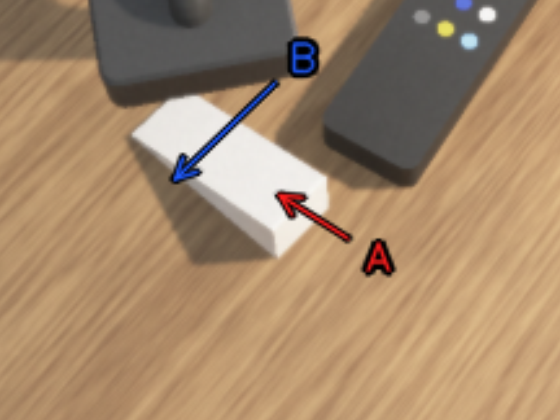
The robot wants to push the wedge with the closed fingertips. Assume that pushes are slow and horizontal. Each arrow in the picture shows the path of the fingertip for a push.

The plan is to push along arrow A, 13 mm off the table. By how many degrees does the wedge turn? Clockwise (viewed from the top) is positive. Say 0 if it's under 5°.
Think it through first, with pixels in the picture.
The push goes from (347, 238) to (279, 195).
In the picture, it goes mostly left.
The center of mass is at (247, 178). Projected to the push's height, it's at (246, 174).
The push's line passes through the center of mass.
Pushing left, through the center of mass, slides it with almost no turn.
Answer: 0
